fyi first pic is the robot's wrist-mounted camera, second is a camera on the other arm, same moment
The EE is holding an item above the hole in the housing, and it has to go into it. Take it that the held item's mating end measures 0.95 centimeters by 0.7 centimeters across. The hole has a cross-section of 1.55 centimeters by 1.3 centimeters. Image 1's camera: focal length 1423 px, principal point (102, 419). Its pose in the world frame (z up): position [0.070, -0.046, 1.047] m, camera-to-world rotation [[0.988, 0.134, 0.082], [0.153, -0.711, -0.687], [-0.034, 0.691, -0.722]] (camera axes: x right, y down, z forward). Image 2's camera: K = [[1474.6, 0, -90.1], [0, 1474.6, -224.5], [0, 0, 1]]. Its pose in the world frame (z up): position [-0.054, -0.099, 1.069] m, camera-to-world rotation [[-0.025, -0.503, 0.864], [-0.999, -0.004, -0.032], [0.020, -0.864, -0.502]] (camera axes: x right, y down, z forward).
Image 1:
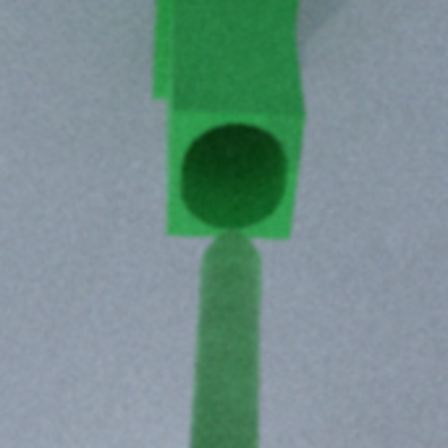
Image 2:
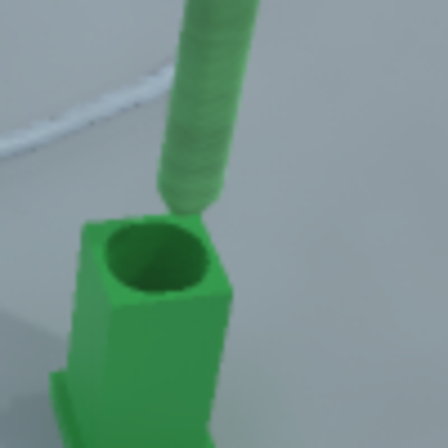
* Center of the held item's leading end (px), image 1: (231, 250)
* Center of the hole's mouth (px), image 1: (233, 177)
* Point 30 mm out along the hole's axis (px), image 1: (242, 336)
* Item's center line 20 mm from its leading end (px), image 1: (227, 359)
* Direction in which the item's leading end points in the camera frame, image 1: [0.09, -0.68, 0.73]
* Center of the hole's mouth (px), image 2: (156, 256)
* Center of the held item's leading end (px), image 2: (186, 204)
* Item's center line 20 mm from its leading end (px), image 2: (203, 105)
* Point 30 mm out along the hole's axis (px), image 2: (179, 102)
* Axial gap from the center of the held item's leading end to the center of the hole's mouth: 10.5 mm
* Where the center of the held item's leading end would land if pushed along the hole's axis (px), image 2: (177, 255)
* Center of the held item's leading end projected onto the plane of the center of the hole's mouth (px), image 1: (229, 199)
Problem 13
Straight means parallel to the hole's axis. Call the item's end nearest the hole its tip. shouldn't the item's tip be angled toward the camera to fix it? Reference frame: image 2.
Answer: yes
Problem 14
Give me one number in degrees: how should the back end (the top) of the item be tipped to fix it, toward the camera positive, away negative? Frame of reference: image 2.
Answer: -3°
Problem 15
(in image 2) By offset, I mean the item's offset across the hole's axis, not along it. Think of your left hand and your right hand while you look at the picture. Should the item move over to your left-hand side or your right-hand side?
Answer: It should move over to the left-hand side.
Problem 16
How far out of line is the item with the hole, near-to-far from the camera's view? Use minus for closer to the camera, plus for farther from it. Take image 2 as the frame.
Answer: +1.0 mm
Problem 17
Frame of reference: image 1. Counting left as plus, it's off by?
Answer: 0.7 mm
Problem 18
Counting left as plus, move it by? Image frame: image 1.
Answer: -0.7 mm
